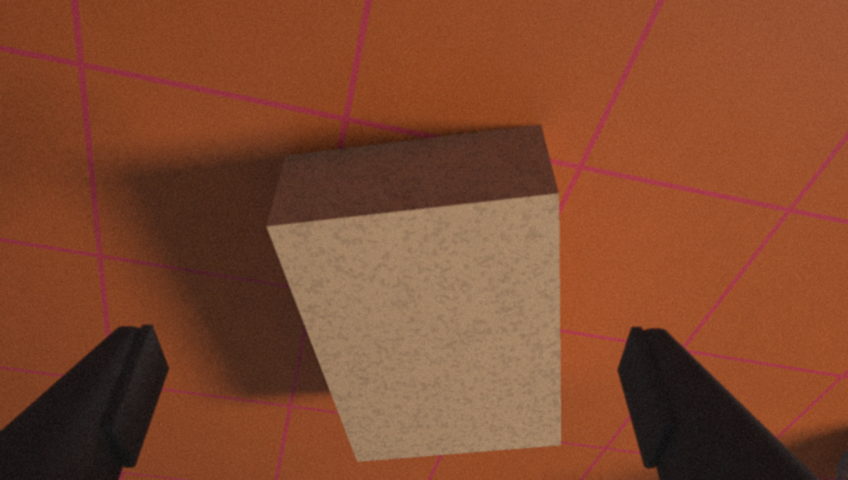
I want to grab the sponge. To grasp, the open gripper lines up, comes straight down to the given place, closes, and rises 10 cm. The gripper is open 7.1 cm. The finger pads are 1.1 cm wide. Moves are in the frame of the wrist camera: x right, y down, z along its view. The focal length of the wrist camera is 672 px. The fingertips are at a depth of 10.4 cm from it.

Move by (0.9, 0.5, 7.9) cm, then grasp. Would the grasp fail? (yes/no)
no

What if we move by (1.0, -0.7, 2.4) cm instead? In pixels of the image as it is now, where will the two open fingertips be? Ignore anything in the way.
(262, 289) and (636, 290)

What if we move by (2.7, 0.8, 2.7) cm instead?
(358, 363) and (722, 364)

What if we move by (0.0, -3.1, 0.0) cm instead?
(162, 145) and (623, 149)
